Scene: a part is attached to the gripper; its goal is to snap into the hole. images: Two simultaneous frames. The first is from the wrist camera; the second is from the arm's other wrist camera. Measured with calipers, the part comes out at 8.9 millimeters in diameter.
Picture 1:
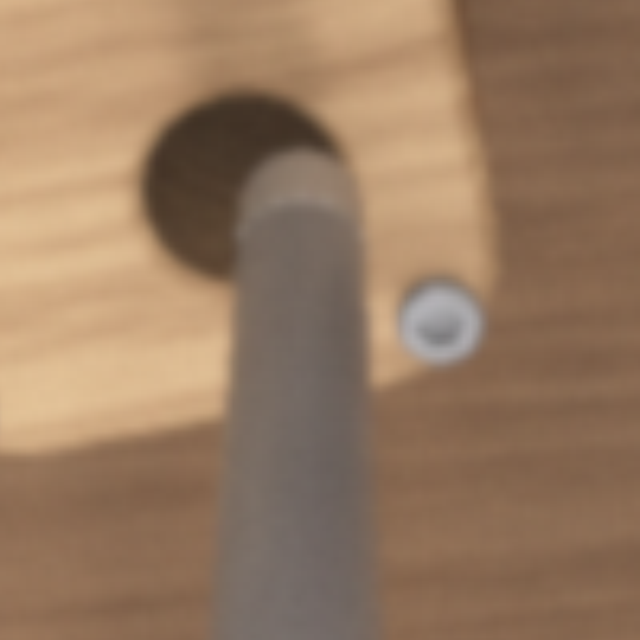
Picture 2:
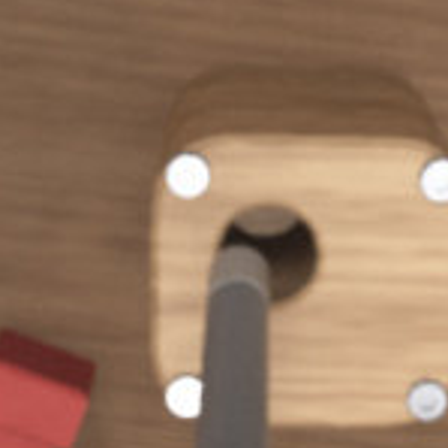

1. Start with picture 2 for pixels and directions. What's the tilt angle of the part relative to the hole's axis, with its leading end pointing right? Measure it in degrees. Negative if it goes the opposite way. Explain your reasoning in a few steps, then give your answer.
Leading end at (238, 272)
50 mm back along its center line: (232, 433)
If it were straight, that would be at (238, 391)
The difference has a component of 7.6 px left
At about 8.37 px/mm, that's 7.6 / 8.37 = 0.9 mm
Its tail end leans asin(0.9 / 50) = 1° that way, so its leading end points right
So: 1
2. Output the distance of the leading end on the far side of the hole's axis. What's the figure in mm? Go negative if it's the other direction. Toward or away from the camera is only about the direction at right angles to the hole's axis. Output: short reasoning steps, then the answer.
Picture 2: leading end at (238, 272), hole at (268, 256)
Picture 1: leading end at (302, 207), hole at (244, 195)
Let g be the gap along the axis, d the offset away from picture 2's camera, and s the offset to the right in picture 2
s ≈ -4.5 mm
In picture 2 it looks 2.0 mm out along the axis: 0.27 g + 0.96 d + 0.03 s = 2.0
In picture 1 it looks 0.7 mm out along the axis: 0.38 g - 0.89 d + 0.26 s = 0.7
Solving: g = 6.1 mm, d = 0.5 mm
So: 0.5
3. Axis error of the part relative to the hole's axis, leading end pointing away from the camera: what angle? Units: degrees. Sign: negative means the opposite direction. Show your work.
If it were straight, the part would be seen about 16° from end-on
It's seen about 22° from end-on
Its tail end leans 22 - 16 = 6° away from the camera, so its leading end points towards the camera
So: -6
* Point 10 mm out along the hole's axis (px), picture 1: (242, 249)
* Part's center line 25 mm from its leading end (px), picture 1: (300, 316)
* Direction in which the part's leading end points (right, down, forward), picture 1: [-0.03, -0.34, 0.94]
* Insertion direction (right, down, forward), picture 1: [-0.04, -0.44, 0.90]
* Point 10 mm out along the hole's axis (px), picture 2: (269, 275)
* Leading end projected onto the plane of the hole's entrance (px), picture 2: (238, 260)
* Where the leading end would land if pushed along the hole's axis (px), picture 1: (301, 175)
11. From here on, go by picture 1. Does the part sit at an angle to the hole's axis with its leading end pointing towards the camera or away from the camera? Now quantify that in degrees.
6° away
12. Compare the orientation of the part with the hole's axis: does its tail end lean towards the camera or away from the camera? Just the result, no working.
Towards
